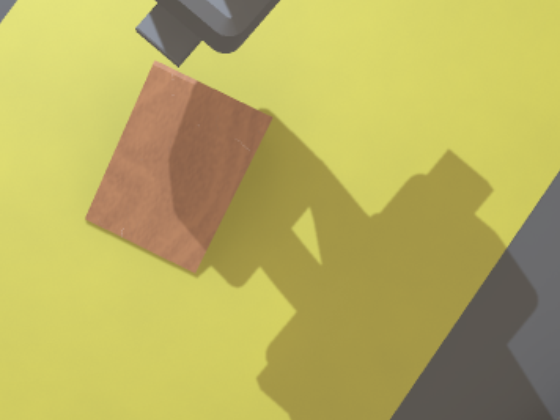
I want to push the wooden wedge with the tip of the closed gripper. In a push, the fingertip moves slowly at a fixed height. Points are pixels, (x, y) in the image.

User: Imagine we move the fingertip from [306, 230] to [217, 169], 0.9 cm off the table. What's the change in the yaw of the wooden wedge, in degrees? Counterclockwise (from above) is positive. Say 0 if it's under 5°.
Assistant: 0
